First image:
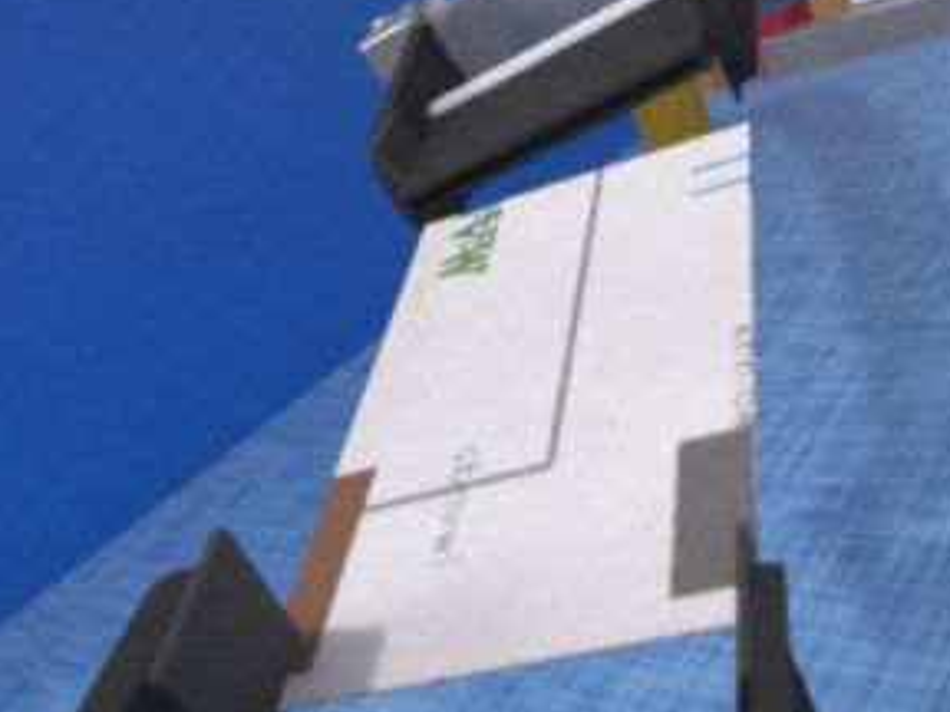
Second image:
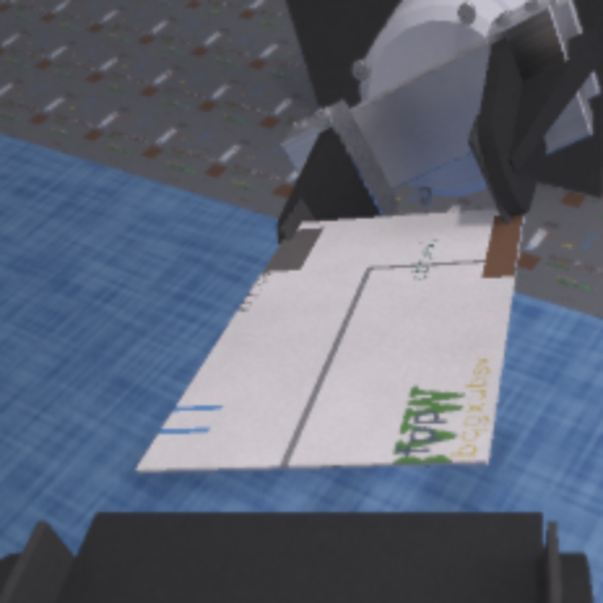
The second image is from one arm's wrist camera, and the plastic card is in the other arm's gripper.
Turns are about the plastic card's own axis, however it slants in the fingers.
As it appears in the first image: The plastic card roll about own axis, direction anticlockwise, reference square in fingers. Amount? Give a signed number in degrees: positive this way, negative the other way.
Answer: +18.2

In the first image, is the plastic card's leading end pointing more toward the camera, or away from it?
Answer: Away

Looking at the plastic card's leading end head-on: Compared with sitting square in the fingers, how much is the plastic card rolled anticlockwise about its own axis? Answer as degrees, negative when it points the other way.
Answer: -18.2

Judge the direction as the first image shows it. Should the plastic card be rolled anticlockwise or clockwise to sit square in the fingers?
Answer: Clockwise
